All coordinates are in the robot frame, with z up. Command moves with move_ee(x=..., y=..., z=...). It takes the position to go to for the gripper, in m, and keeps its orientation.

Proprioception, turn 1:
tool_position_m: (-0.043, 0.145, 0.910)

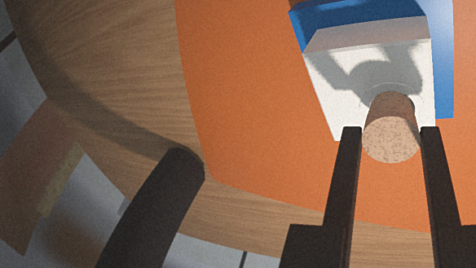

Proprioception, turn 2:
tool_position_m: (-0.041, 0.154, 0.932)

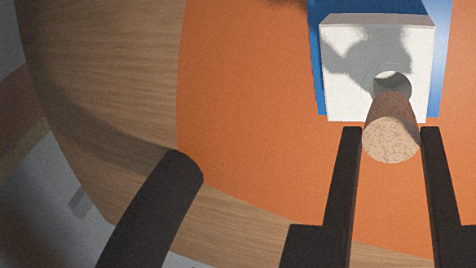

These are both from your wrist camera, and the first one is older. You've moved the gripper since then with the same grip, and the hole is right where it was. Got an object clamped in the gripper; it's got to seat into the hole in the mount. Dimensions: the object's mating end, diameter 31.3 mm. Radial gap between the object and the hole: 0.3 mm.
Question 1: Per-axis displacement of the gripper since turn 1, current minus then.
(0.002, 0.009, 0.022)
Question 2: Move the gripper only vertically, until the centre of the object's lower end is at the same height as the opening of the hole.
move_ee(x=-0.041, y=0.154, z=0.906)
